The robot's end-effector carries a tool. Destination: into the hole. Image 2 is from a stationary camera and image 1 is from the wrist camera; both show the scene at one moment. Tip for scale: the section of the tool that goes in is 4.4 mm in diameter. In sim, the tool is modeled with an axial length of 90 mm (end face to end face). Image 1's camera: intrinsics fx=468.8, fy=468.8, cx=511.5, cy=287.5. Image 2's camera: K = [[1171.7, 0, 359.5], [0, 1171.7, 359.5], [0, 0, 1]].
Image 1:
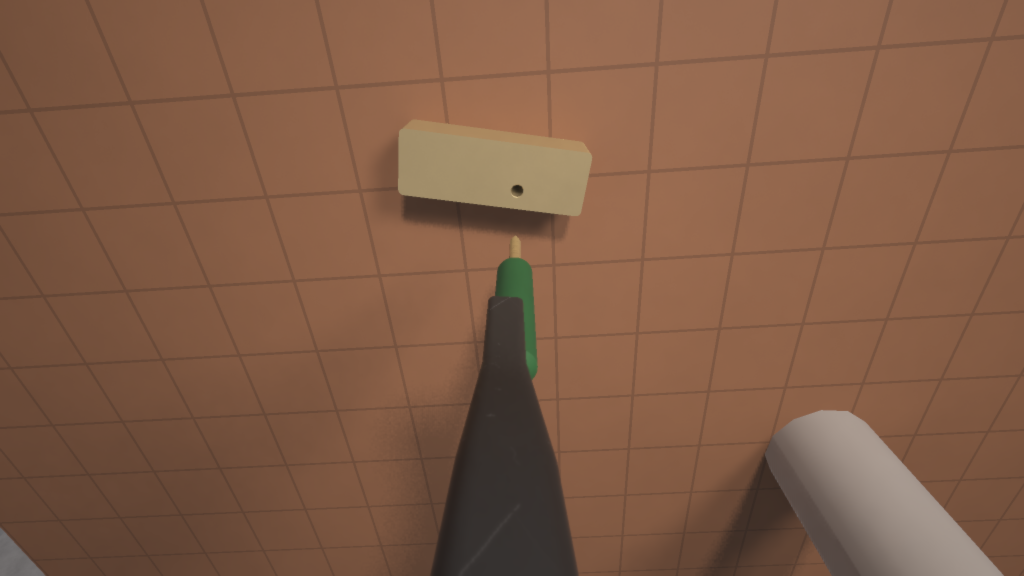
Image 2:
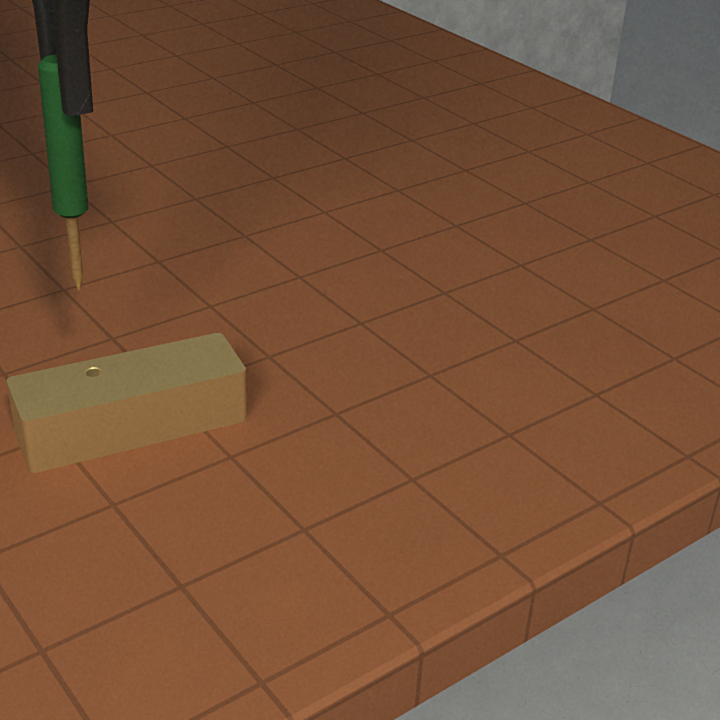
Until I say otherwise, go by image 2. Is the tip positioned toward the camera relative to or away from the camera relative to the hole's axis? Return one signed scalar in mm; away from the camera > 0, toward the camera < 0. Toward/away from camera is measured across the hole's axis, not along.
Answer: 9.6
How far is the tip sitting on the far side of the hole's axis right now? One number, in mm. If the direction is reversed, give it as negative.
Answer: 9.6
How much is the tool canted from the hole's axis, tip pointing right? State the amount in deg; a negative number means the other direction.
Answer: -1
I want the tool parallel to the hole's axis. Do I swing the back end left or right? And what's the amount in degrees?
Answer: 1° left
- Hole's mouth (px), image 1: [517, 191]
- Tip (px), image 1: [515, 236]
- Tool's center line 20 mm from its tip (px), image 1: [514, 256]
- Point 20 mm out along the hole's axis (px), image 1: [517, 205]
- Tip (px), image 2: [78, 290]
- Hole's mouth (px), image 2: [93, 372]
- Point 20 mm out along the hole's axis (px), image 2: [88, 328]
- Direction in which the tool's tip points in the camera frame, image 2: [-0.05, 0.83, 0.55]
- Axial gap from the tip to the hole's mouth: 31.3 mm
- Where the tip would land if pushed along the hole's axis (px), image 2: [86, 358]
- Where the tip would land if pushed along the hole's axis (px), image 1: [514, 211]
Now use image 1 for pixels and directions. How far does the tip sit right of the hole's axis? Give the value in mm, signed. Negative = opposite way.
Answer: -1.3
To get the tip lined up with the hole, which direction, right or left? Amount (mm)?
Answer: 1.3 mm right
